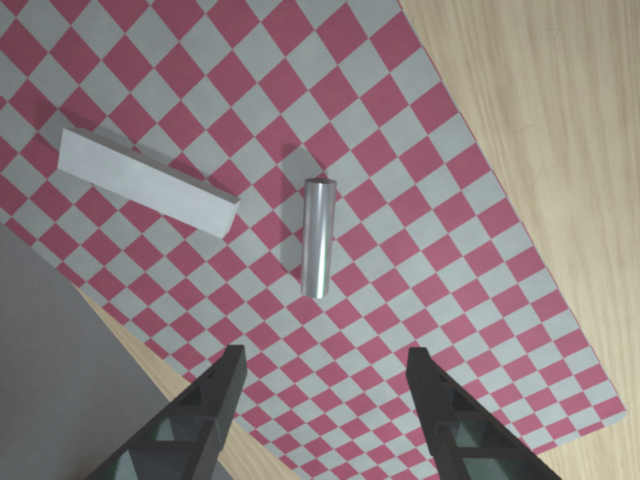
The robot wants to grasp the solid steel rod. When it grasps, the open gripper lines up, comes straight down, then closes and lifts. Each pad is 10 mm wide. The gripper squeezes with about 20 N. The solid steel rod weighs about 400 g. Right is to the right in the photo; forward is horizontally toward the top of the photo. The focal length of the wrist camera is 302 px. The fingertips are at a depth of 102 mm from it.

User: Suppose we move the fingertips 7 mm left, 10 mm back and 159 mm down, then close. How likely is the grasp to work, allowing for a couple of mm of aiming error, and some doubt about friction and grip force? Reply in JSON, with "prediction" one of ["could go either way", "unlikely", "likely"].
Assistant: {"prediction": "could go either way"}

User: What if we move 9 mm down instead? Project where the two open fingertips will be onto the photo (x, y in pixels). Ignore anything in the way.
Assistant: (252, 340) and (400, 342)

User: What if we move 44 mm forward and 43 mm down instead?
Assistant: (263, 202) and (392, 203)

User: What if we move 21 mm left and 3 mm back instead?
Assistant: (185, 365) and (342, 367)

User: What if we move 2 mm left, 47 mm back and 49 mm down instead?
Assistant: (273, 363) and (372, 364)

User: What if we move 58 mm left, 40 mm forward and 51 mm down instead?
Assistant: (140, 205) and (259, 205)

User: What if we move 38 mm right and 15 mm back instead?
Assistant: (357, 393) and (512, 396)

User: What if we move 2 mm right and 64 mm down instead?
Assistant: (279, 272) and (380, 273)

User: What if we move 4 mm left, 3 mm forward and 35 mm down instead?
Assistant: (256, 295) and (378, 297)
